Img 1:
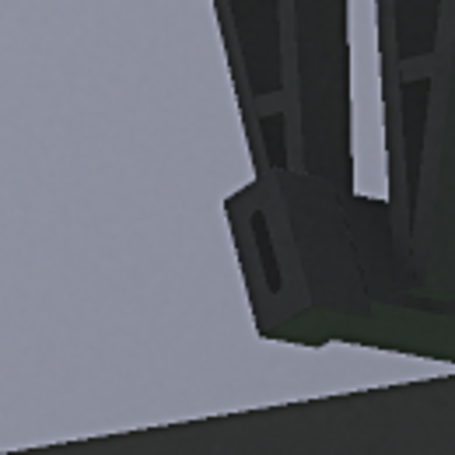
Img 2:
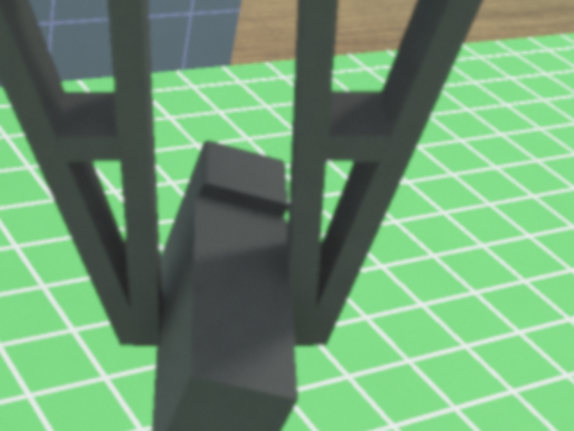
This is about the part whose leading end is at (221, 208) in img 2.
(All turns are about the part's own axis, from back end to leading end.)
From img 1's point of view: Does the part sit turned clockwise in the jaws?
No

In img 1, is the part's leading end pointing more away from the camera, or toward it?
Toward

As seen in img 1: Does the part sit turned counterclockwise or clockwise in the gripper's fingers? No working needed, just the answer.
Counterclockwise

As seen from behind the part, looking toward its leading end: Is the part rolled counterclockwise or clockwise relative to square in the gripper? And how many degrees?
18° clockwise
